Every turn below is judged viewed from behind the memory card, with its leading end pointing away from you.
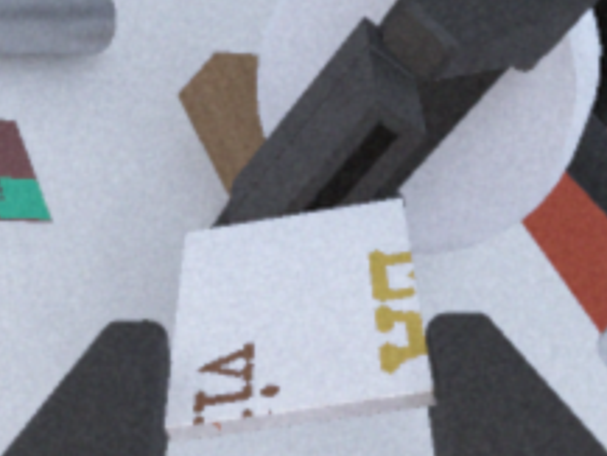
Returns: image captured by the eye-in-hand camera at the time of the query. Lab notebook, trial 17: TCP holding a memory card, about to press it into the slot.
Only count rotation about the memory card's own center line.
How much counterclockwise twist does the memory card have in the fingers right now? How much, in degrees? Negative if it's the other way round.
9
